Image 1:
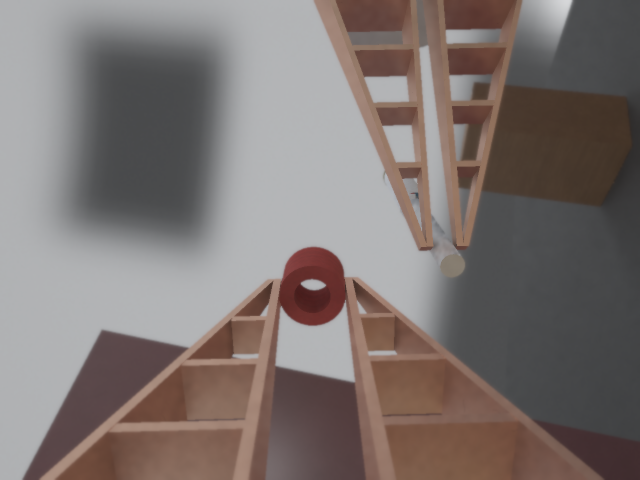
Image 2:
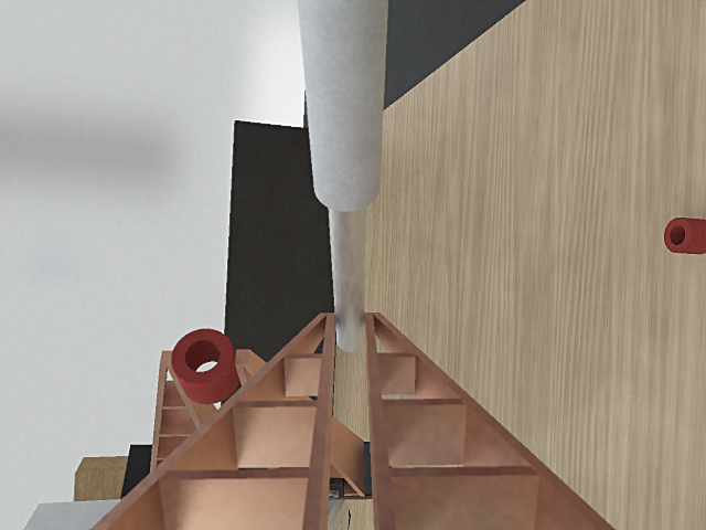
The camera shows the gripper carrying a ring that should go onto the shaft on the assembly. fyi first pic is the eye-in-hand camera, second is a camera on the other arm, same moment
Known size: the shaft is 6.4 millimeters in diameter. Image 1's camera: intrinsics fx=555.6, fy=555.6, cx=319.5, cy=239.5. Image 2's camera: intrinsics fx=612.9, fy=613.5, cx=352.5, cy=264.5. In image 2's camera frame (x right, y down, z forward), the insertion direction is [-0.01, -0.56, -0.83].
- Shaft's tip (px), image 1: [452, 265]
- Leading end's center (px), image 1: [314, 274]
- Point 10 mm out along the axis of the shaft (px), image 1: [462, 281]
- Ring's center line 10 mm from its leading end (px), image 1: [312, 292]
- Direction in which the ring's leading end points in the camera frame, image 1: [0.02, -0.34, 0.94]
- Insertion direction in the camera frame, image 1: [-0.02, -0.34, 0.94]
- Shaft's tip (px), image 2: [350, 339]
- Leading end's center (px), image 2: [202, 355]
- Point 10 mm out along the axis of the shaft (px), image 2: [350, 358]
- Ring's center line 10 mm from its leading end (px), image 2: [209, 372]
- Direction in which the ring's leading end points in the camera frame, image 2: [0.03, -0.56, -0.83]
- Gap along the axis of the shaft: 6 mm
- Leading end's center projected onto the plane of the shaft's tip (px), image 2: [197, 345]
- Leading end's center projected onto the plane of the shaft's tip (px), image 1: [313, 265]
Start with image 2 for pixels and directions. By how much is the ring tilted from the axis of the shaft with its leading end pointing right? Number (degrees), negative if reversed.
2
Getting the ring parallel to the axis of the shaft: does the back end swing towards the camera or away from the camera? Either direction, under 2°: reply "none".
none
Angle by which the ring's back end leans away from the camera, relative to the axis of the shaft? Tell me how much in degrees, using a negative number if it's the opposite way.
1
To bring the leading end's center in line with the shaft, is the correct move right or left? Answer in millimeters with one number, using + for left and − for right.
-34
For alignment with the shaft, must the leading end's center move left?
No
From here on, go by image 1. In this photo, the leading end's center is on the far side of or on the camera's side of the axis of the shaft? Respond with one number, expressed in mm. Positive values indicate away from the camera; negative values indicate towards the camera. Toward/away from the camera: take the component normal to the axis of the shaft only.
-12
